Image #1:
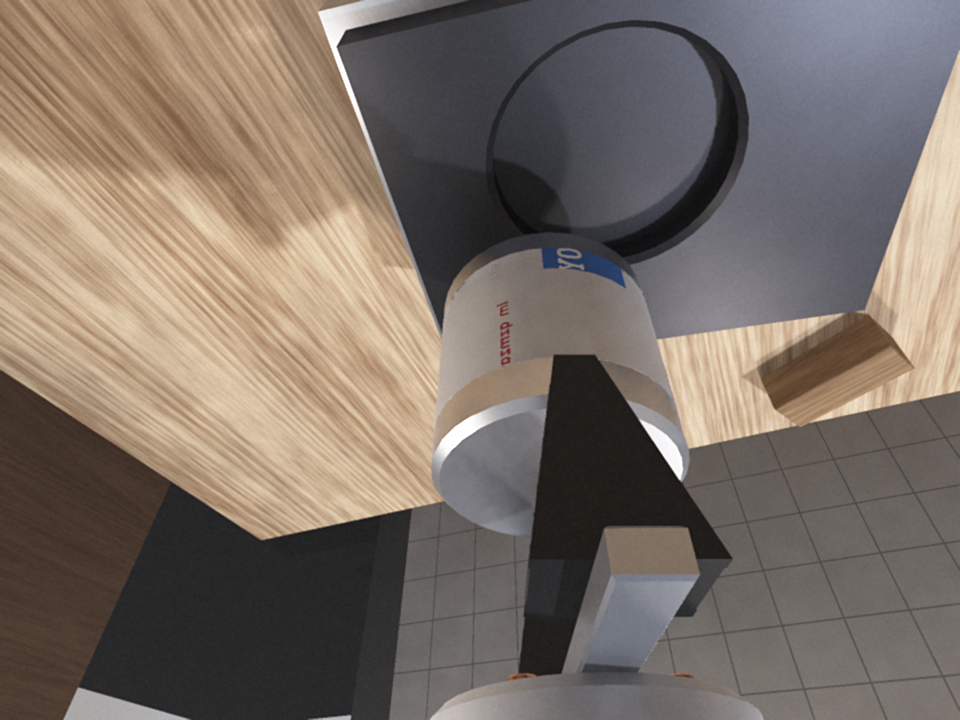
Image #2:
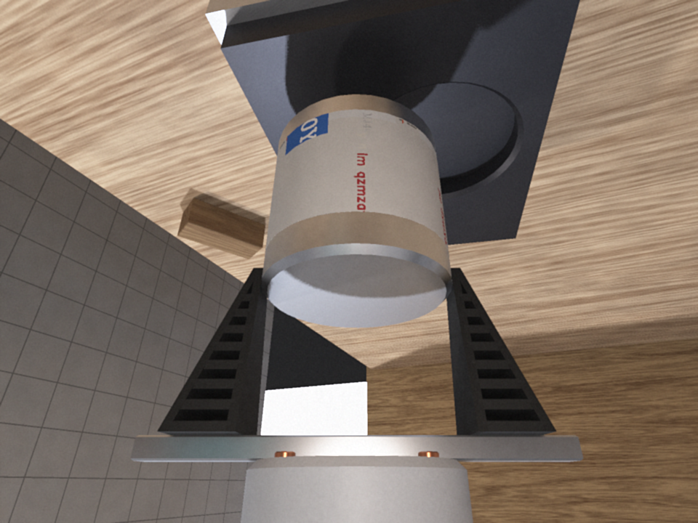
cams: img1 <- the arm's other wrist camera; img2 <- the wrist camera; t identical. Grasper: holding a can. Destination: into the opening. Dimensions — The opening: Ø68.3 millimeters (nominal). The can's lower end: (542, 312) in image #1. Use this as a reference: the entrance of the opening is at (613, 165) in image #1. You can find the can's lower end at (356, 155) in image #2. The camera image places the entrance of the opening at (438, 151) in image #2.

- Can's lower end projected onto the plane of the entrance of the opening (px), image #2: (356, 117)
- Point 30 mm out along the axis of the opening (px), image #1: (632, 224)
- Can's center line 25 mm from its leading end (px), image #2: (356, 208)
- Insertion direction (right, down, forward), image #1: [0.00, -0.72, 0.69]
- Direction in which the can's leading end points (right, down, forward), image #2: [0.00, -0.88, 0.48]
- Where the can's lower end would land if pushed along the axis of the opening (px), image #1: (538, 270)
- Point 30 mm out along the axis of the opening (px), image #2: (445, 205)

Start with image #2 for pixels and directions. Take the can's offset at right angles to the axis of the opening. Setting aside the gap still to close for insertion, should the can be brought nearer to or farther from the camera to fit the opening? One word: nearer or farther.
farther

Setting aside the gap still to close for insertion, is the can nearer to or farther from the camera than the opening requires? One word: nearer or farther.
nearer

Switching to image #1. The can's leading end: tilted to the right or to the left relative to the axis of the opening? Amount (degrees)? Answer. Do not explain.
0°

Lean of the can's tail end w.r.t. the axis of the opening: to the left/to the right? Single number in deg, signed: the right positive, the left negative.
0
